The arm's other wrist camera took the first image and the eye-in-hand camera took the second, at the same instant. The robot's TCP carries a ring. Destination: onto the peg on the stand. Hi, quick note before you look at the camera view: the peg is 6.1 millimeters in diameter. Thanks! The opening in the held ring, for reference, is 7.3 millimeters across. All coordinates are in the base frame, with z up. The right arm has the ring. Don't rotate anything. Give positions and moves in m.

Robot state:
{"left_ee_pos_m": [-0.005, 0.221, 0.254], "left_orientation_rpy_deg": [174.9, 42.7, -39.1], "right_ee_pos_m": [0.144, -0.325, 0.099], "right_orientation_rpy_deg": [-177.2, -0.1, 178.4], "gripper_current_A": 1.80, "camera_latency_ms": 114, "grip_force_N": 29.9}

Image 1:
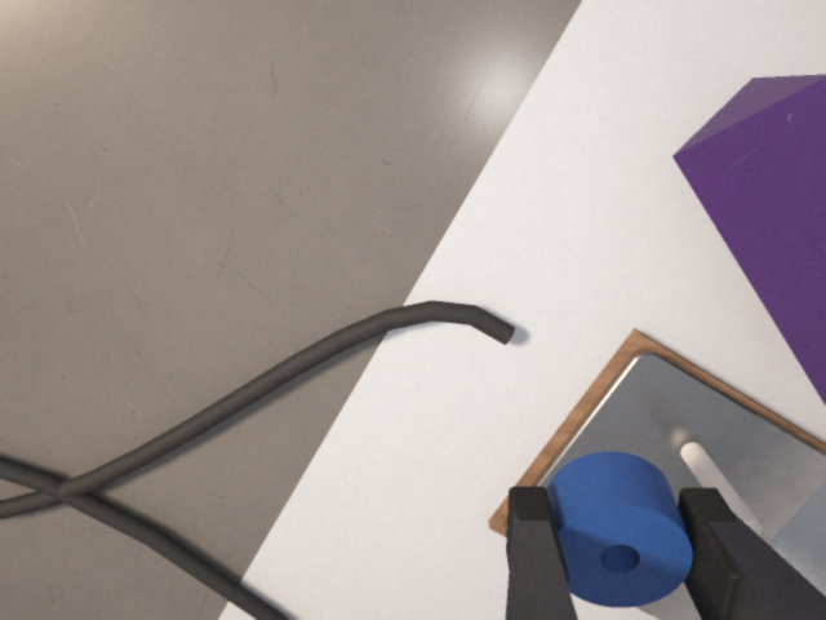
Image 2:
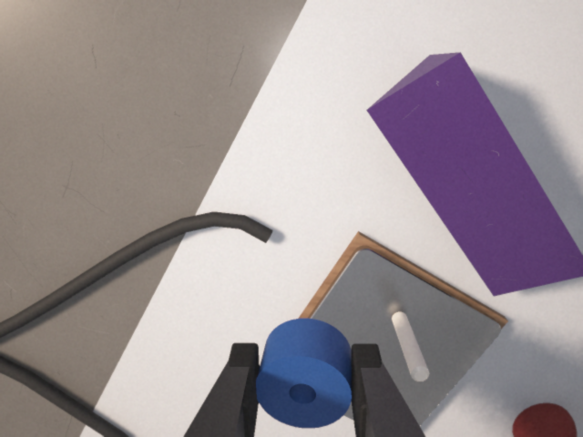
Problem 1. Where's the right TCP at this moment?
[0.144, -0.325, 0.099]

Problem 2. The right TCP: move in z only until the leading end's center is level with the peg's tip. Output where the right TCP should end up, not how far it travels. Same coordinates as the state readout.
[0.144, -0.325, 0.087]
